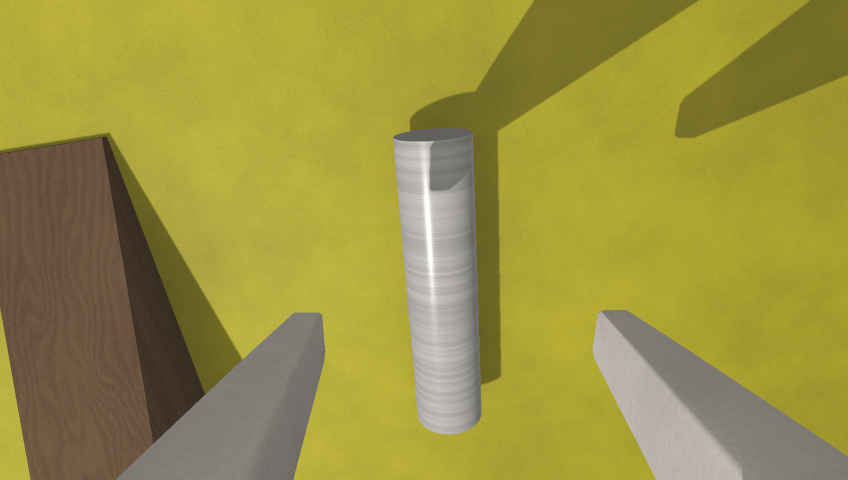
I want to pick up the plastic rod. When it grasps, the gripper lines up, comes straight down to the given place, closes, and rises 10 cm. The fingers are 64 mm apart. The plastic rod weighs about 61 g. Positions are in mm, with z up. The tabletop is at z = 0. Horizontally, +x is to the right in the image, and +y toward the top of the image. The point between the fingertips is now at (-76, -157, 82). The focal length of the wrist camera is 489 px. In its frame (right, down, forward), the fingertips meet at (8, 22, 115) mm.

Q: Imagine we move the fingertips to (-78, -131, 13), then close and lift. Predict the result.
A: It's held firmly, and lifts cleanly.

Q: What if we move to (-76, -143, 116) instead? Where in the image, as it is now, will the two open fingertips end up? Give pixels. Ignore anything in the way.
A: (279, 372) and (677, 368)
